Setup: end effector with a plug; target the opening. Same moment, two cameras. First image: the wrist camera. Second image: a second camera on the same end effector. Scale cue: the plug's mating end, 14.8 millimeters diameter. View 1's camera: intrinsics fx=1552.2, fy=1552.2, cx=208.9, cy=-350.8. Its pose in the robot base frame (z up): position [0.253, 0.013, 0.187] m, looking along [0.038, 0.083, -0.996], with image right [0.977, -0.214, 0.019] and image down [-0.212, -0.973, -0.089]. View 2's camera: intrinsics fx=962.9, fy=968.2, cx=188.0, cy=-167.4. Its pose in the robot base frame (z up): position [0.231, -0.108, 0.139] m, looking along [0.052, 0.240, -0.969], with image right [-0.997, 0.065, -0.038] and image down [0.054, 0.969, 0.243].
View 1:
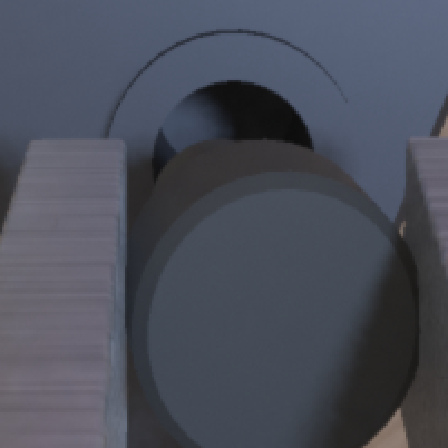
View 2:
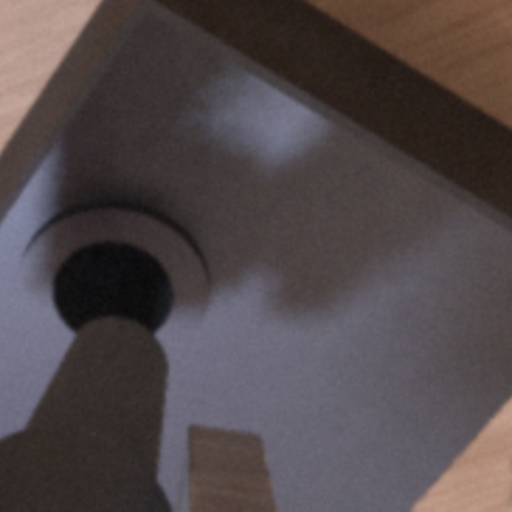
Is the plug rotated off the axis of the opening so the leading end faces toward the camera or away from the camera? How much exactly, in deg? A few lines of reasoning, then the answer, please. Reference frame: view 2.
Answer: If it were straight, the plug would be seen about 43° from end-on
It's seen about 43° from end-on
Its tail end leans 43 - 43 = 0°
Final answer: 0 degrees
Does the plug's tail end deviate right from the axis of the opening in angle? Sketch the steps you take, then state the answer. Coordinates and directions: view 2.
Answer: Leading end at (118, 361)
10 mm back along its center line: (97, 432)
If it were straight, that would be at (108, 435)
The difference has a component of 12.0 px left
At about 9.48 px/mm, that's 12.0 / 9.48 = 1.3 mm
Its tail end leans asin(1.3 / 10) = 7° that way, so its leading end points right
Final answer: no
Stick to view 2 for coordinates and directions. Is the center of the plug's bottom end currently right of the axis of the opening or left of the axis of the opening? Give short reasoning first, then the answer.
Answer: Leading end at (118, 361), opening at (112, 294)
Gap along the axis ≈ 11.6 mm
Pushed straight in, it lands at (128, 290)
Its miss has a component of 15.4 px right
Scale that way ≈ 7.85 px/mm
Offset = 15.4 / 7.85 = 2.0 mm
Final answer: right
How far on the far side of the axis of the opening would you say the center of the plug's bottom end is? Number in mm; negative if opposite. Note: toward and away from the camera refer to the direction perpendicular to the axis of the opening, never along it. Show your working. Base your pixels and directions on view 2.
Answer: View 2: leading end at (118, 361), opening at (112, 294)
View 1: leading end at (216, 206), opening at (233, 164)
Let g be the gap along the axis, d the offset away from view 2's camera, and s the offset to the right in view 2
s ≈ 2.0 mm
In view 2 it looks 6.8 mm out along the axis: 0.64 g + 0.77 d - 0.01 s = 6.8
In view 1 it looks 3.3 mm out along the axis: 0.23 g - 0.96 d - 0.14 s = 3.3
Solving: g = 11.8 mm, d = -0.9 mm
Final answer: -0.9
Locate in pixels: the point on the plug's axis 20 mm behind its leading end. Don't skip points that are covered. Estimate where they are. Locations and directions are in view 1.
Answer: (256, 279)
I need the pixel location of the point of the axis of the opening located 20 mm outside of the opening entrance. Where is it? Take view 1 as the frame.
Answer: (242, 222)
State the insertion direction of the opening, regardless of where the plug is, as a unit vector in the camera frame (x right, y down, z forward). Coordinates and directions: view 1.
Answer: [-0.02, 0.09, 1.00]
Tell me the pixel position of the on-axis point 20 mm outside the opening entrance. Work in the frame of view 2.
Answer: (91, 426)
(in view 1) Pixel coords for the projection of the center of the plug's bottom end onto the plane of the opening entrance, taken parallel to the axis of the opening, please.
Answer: (213, 174)
